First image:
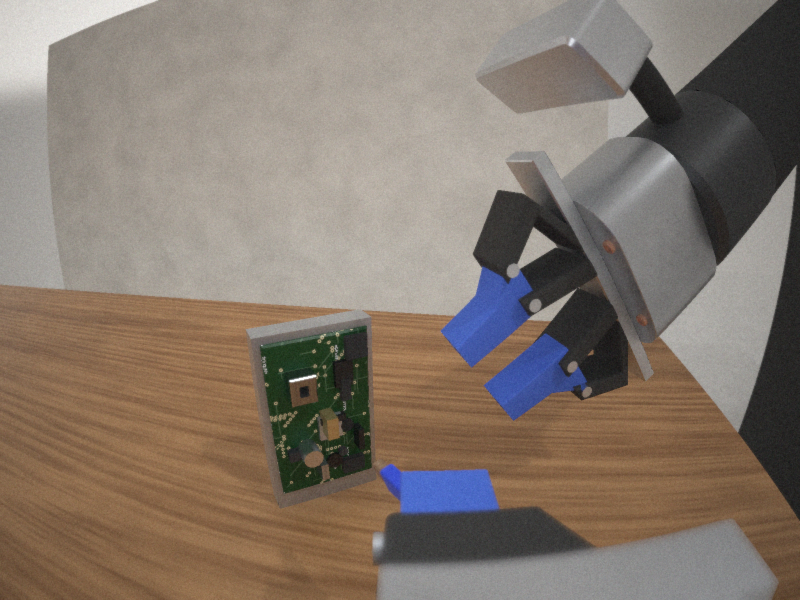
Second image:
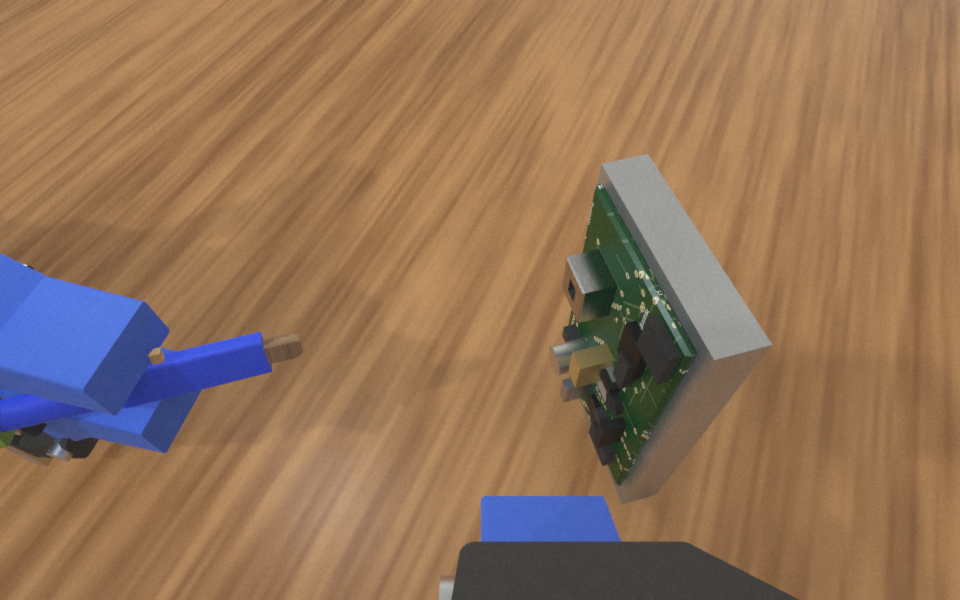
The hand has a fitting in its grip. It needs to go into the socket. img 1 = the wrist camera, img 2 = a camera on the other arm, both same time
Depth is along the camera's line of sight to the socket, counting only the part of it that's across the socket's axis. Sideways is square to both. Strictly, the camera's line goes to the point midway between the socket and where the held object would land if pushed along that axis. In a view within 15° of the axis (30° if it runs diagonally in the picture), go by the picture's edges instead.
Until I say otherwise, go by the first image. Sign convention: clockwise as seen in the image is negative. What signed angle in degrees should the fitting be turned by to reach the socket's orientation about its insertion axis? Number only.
-18

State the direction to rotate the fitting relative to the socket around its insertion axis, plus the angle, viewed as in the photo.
clockwise, 18°

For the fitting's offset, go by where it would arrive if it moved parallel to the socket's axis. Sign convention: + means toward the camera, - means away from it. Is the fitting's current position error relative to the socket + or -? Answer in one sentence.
The error is +.

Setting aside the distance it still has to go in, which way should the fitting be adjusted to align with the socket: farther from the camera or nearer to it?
Farther

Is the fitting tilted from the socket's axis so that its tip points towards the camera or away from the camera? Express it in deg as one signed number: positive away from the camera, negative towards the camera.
+2

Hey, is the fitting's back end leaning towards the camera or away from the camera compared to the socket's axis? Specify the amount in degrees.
2 degrees towards

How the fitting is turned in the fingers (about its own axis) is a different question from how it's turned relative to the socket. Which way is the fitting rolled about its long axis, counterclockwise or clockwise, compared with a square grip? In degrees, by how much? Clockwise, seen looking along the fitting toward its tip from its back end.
18 degrees counterclockwise

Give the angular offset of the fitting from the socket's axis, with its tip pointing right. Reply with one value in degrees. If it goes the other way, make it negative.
-5

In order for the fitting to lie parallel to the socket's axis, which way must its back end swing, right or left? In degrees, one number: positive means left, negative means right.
+5

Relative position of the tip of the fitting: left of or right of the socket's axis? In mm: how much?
4.5 mm right

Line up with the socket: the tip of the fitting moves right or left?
Left

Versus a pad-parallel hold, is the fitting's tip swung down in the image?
Yes
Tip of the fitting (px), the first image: [377, 465]
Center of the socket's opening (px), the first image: [304, 392]
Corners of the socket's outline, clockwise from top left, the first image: [299, 387], [308, 385], [309, 396], [300, 398]
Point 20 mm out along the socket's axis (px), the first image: [323, 419]
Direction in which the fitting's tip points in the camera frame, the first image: [-0.53, -0.19, 0.82]
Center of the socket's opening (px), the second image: [571, 290]
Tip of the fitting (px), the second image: [300, 343]
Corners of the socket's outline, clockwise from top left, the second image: [570, 277], [575, 290], [573, 302], [567, 290]
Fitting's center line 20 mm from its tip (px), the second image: [188, 371]
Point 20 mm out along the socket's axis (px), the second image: [480, 312]
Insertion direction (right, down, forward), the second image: [0.96, -0.23, 0.13]
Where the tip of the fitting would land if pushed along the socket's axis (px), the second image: [578, 277]
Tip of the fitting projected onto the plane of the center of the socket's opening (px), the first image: [307, 374]

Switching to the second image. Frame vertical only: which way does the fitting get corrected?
Toward the bottom
